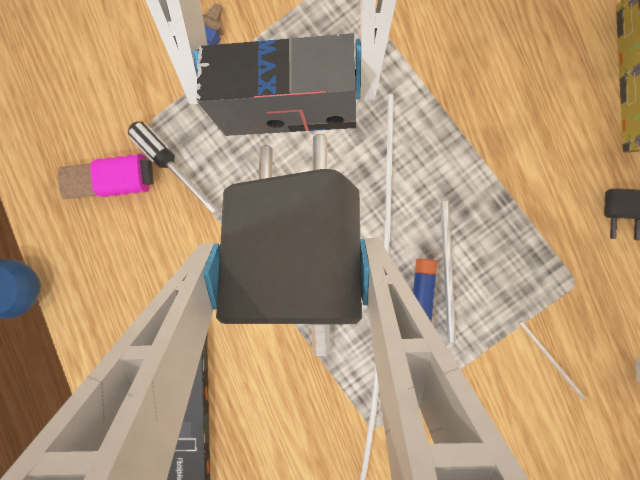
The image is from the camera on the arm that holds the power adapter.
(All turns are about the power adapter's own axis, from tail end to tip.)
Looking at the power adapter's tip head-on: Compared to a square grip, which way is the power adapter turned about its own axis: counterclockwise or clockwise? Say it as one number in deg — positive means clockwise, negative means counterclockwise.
23
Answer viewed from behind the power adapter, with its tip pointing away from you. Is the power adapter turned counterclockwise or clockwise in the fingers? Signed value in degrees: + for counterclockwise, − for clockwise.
23
